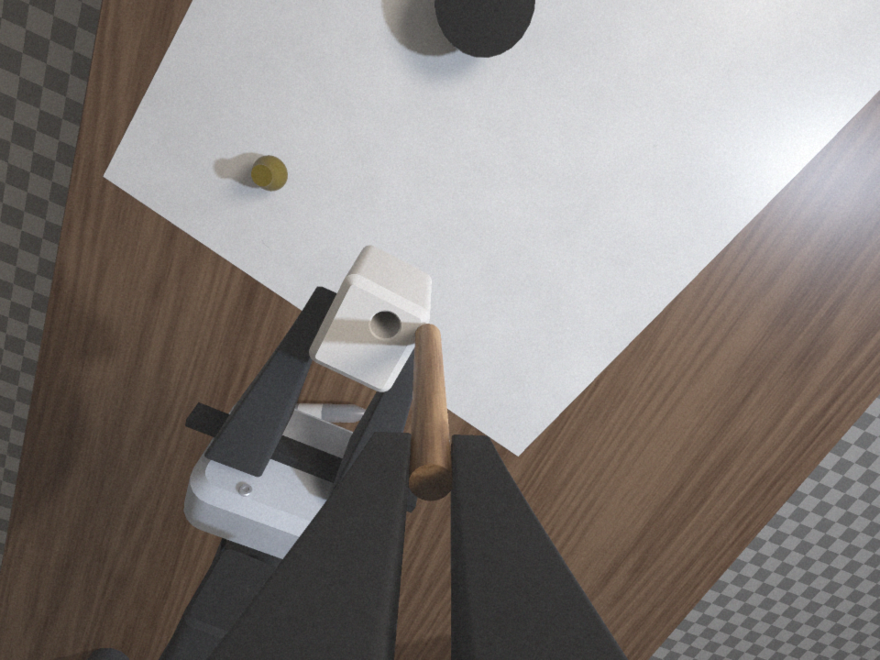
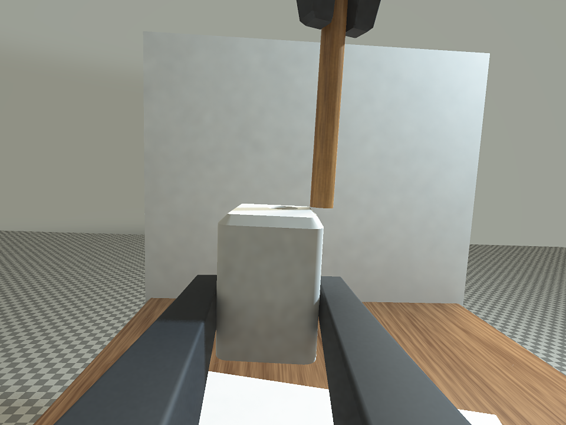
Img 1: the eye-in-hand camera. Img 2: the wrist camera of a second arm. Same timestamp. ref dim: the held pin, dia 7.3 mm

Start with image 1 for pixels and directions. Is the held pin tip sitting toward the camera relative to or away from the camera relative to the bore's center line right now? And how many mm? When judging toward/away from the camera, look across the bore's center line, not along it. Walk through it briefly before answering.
Image 1: tip at (427, 335), bore at (385, 325)
Image 2: tip at (321, 207), bore at (282, 207)
Let g be the gap along the axis, d the offset away from image 1's camera, and s the offset to the right in image 1
s ≈ 12.4 mm
In image 1 it looks -0.3 mm out along the axis: 0.39 g + 0.92 d - 0.1 s = -0.3
In image 2 it looks 0.6 mm out along the axis: 0.99 g - 0.11 d + 0.03 s = 0.6
Solving: g = 0.3 mm, d = 0.9 mm
=> Away, 0.9 mm

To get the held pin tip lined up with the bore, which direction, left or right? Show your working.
Tip at (427, 335), bore at (385, 325)
Gap along the axis ≈ 0.3 mm
Pushed straight in, it lands at (428, 335)
Its miss has a component of 43.9 px right
Scale that way ≈ 3.54 px/mm
Offset = 43.9 / 3.54 = 12.4 mm
=> Left

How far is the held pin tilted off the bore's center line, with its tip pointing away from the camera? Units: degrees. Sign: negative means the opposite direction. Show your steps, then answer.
Tip at (427, 335)
50 mm back along its center line: (430, 431)
If it were straight, that would be at (422, 437)
The difference has a component of 6.4 px toward the camera
At about 4.41 px/mm, that's 6.4 / 4.41 = 1.5 mm
Its back end leans asin(1.5 / 50) = 2° that way, so its tip points away from the camera
=> 2

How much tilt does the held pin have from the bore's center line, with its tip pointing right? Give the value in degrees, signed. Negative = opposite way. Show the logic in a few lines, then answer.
Tip at (427, 335)
50 mm back along its center line: (430, 431)
If it were straight, that would be at (422, 437)
The difference has a component of 6.7 px right
At about 5.18 px/mm, that's 6.7 / 5.18 = 1.3 mm
Its back end leans asin(1.3 / 50) = 1° that way, so its tip points left
=> -1
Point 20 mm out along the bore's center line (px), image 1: (376, 355)
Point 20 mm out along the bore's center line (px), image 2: (285, 140)
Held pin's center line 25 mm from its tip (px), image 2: (326, 126)
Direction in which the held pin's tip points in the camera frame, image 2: [-0.06, 0.99, 0.09]
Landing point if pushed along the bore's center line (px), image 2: (321, 208)
